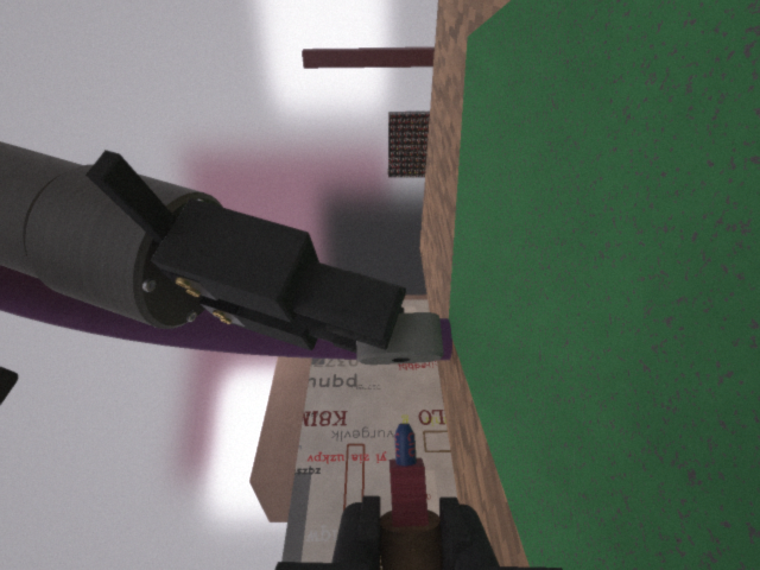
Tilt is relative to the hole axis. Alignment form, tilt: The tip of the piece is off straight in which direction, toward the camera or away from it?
The tip is off straight by 15° toward the camera.

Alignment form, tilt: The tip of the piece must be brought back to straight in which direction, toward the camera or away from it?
The tip must be brought back 15° away from the camera.

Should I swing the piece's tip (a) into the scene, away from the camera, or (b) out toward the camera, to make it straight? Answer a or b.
a

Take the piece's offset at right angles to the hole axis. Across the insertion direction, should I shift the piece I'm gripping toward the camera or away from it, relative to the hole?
I should shift it away from the camera.

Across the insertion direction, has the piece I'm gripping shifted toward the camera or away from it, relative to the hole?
It has shifted toward the camera.

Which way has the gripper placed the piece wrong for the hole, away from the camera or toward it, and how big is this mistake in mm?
Toward the camera, 11.8 mm.
